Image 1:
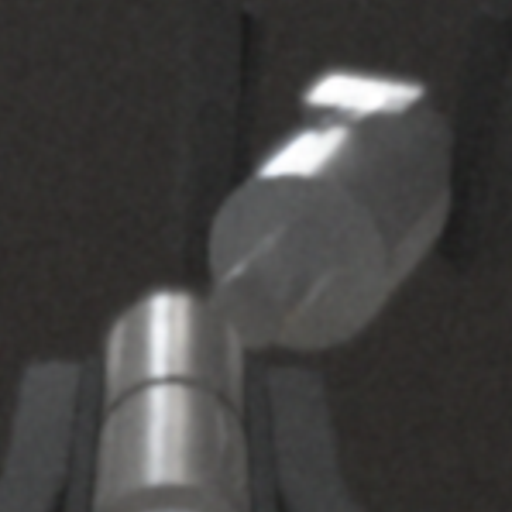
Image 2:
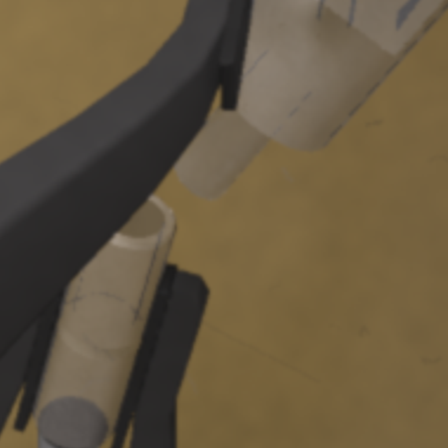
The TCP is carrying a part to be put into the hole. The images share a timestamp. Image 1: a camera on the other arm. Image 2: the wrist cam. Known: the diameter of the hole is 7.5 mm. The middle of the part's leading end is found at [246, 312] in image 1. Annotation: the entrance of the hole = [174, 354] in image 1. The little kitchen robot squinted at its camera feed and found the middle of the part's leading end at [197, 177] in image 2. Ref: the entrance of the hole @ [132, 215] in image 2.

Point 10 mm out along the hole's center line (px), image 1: [175, 303]
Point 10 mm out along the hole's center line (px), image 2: [153, 142]

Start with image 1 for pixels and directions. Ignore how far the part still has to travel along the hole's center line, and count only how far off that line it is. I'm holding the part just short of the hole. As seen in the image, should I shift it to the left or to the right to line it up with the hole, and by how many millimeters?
To the left, 5.8 mm

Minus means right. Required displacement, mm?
5.8 mm

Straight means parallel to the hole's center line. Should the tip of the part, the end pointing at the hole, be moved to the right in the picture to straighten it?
Yes
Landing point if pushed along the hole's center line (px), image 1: [248, 352]
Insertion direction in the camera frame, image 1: [-0.02, 0.32, -0.95]
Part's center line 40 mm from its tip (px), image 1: [376, 179]
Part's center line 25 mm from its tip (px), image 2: [335, 16]
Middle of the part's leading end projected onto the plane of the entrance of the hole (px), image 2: [181, 232]

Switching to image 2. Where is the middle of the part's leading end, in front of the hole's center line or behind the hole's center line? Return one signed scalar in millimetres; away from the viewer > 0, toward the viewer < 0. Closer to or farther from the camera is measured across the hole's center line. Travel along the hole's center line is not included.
-0.6

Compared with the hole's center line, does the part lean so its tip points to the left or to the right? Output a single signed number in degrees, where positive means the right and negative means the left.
-21

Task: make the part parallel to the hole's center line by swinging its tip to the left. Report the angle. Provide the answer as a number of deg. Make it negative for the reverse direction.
-21
